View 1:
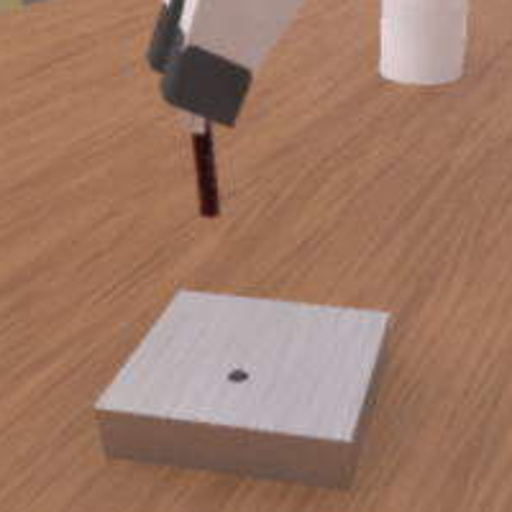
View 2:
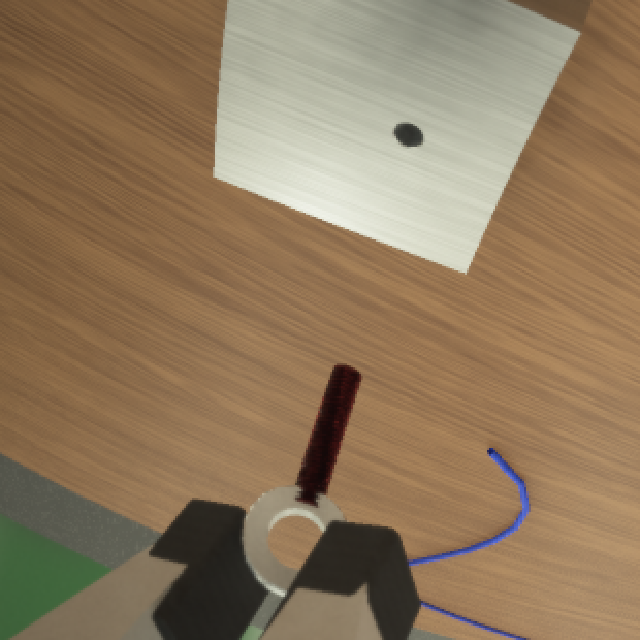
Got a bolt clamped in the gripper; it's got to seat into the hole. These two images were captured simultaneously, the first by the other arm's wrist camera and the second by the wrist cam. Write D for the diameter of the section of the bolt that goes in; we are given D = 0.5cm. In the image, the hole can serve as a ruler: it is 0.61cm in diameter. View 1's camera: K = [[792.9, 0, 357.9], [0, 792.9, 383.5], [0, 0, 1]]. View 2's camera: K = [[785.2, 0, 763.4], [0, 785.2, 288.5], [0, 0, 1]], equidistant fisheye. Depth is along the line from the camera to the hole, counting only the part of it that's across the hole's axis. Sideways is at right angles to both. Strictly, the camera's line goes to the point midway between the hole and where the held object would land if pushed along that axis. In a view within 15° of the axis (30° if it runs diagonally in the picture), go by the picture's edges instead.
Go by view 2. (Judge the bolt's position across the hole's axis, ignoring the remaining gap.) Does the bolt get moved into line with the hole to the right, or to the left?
left

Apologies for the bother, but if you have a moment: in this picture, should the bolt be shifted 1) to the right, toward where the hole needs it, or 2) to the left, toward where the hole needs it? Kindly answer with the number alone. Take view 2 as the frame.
2

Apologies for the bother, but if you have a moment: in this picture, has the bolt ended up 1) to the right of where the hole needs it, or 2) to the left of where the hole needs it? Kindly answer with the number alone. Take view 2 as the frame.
1
